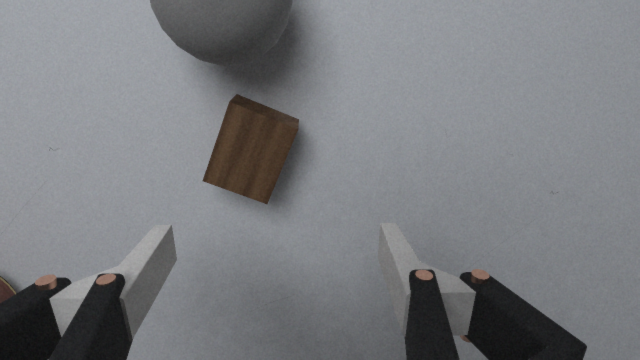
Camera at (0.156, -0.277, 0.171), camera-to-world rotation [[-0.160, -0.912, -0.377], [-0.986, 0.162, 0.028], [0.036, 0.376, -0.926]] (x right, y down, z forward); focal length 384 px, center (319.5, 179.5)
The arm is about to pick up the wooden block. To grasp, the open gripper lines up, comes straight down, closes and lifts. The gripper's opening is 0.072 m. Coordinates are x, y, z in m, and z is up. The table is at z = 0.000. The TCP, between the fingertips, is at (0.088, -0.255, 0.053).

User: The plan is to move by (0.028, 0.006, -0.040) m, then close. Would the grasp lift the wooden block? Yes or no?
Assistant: Yes

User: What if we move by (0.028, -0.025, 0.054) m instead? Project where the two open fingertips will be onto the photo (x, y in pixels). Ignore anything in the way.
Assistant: (168, 247) and (536, 243)

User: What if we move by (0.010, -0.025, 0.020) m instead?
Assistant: (228, 236) and (472, 234)

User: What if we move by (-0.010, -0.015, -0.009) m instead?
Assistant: (229, 247) and (416, 245)

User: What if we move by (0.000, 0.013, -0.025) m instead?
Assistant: (162, 215) and (336, 214)

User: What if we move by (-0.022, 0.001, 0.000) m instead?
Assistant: (188, 294) and (381, 291)

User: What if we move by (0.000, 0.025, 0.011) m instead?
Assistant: (88, 272) and (309, 270)
